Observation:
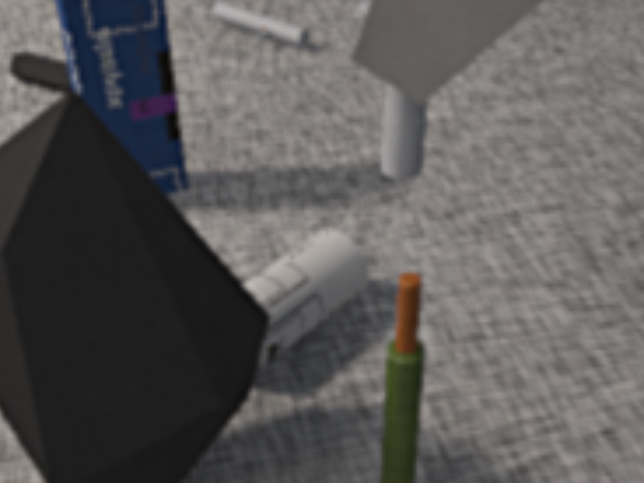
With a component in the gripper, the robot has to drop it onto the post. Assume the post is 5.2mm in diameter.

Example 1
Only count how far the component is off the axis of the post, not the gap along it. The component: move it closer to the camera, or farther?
Closer
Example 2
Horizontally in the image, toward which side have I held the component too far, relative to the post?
The left.
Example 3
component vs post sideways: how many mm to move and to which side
3 mm, right
